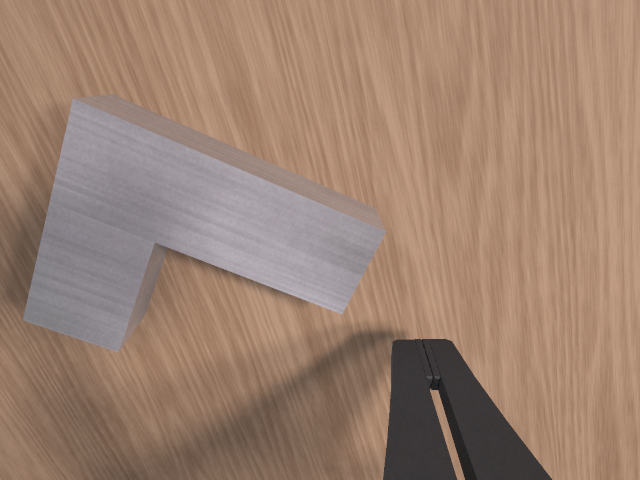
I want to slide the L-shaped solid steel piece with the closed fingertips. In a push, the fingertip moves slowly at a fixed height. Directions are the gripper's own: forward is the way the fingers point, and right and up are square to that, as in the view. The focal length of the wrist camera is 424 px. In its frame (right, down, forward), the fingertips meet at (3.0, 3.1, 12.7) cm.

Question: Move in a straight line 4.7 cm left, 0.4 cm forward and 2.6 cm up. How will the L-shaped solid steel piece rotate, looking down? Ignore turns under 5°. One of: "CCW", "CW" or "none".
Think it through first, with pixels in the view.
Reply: The push goes from (420, 344) to (256, 265).
In the view, it goes mostly left.
The center of mass is at (188, 225). Projected to the push's height, it's at (182, 231).
The push's line passes through the center of mass.
Pushing left, through the center of mass, slides it with almost no turn.
Answer: none
